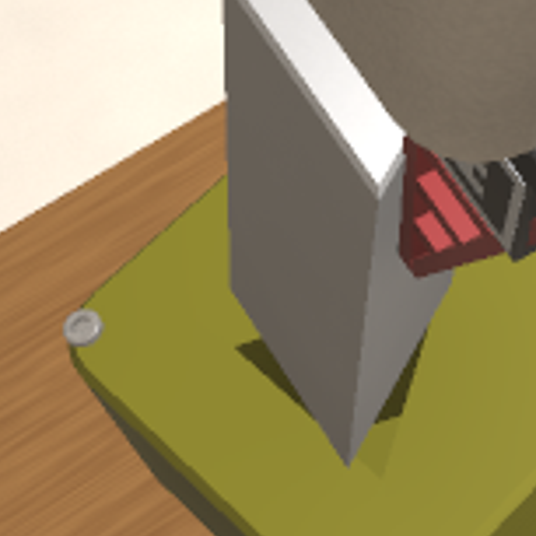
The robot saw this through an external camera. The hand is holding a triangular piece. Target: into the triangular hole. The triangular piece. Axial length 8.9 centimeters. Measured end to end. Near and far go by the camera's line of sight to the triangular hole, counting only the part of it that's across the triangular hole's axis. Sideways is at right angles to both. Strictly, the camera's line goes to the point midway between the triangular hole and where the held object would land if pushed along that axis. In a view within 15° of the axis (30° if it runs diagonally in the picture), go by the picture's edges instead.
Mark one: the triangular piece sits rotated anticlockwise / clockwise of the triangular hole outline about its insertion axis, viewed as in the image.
clockwise

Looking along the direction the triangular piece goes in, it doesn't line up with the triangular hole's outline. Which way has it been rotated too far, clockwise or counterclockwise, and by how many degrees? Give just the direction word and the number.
clockwise 12

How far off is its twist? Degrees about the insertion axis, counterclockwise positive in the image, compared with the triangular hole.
-12

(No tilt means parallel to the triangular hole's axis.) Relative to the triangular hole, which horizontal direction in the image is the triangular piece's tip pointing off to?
Left

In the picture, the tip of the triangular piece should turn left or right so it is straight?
right

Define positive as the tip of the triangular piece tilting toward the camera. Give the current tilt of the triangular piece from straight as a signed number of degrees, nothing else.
-10

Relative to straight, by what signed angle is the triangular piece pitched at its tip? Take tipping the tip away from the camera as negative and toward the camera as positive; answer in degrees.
-10°

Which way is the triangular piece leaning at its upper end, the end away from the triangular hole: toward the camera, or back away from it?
Toward the camera
